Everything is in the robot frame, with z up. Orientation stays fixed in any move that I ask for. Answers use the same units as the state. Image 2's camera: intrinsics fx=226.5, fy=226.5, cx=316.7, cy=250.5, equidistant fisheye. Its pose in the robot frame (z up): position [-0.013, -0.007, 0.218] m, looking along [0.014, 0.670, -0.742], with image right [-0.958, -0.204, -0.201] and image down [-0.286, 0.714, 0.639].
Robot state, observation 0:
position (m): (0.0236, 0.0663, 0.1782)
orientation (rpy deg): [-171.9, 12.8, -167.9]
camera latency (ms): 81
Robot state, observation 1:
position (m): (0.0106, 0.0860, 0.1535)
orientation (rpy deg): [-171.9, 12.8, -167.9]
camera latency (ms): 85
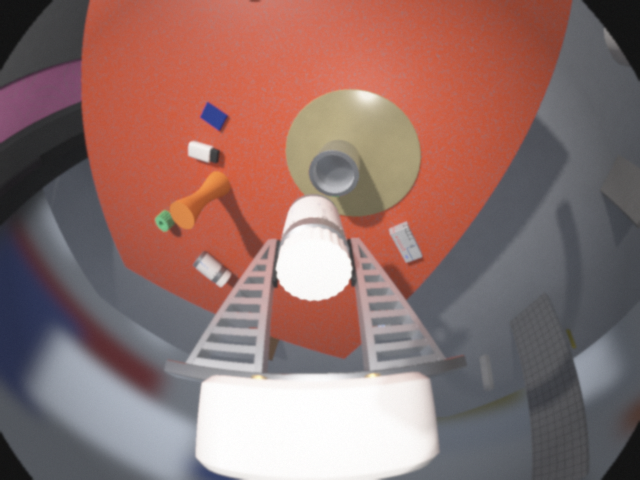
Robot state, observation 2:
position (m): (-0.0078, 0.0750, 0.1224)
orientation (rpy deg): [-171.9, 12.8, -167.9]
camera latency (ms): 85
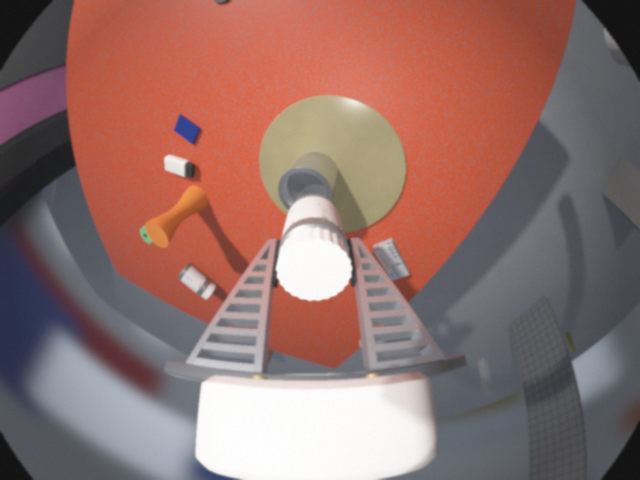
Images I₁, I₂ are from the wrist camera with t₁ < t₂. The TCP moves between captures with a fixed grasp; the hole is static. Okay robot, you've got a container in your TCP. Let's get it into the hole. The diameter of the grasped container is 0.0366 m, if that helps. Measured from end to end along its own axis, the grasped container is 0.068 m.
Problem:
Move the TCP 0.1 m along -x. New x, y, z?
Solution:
(-0.1078, 0.0750, 0.1224)

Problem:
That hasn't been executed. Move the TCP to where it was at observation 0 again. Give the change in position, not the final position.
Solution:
(0.0314, -0.0087, 0.0558)
